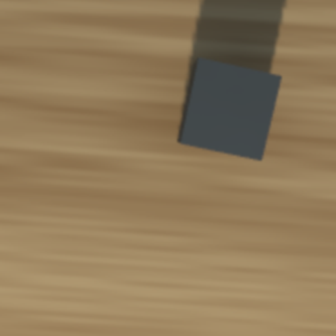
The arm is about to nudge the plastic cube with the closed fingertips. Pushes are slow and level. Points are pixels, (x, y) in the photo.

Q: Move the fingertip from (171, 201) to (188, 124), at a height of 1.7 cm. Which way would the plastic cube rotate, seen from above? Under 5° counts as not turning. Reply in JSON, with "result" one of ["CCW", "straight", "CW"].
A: {"result": "CW"}
